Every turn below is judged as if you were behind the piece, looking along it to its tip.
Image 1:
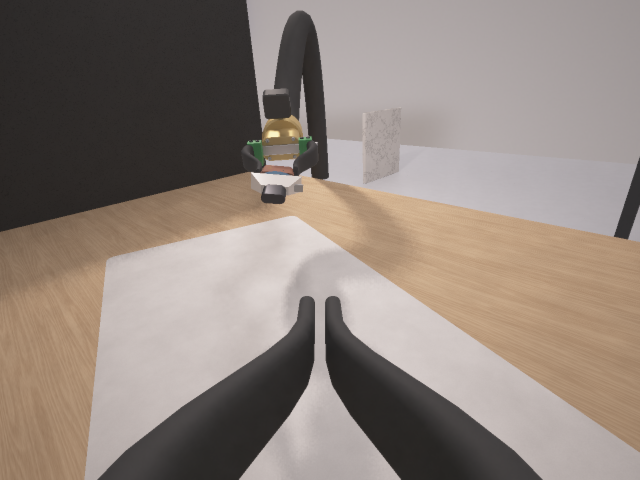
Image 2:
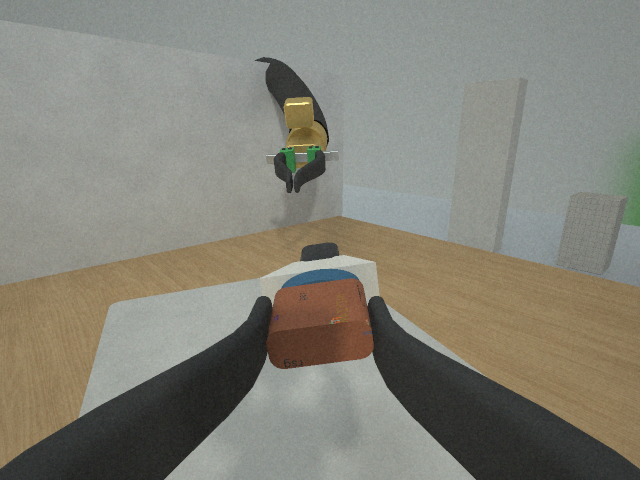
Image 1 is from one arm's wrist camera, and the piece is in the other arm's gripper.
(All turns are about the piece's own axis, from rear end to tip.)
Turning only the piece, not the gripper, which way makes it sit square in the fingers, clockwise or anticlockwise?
clockwise
